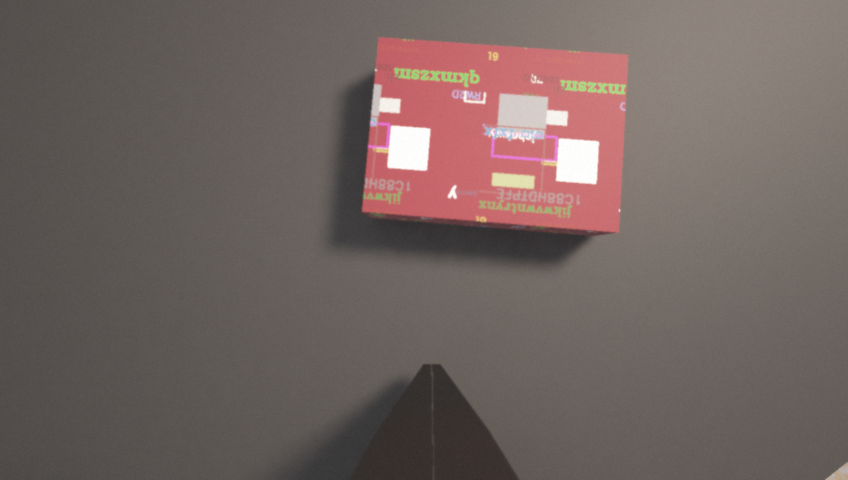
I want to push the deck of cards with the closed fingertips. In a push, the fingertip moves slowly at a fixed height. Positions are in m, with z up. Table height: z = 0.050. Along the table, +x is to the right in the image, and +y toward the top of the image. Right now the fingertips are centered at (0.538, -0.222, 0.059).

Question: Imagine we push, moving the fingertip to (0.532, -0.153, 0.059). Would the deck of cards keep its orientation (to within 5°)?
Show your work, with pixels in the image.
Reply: The push goes from (431, 371) to (417, 175).
In the image, it goes mostly up.
The center of mass is at (491, 141).
The push's line passes left of the center of mass.
Pushing up, left of the center of mass, turns it clockwise.
Answer: No

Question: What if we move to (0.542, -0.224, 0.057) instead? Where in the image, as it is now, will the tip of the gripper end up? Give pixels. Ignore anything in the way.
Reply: (443, 375)

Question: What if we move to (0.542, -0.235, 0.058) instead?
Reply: (445, 408)
